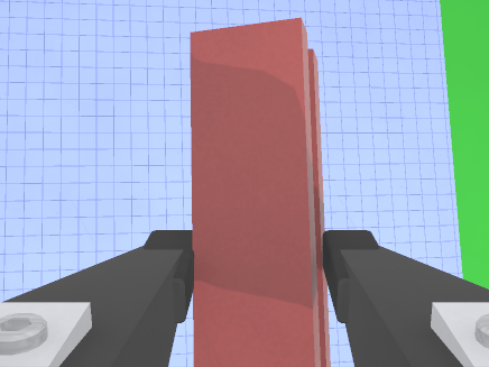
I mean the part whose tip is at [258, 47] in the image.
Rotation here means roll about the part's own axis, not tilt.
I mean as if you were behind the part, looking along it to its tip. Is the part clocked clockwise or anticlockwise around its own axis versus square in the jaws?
anticlockwise

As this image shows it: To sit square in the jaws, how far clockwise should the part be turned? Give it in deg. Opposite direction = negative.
13

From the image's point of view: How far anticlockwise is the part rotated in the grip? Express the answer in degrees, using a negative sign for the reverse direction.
13
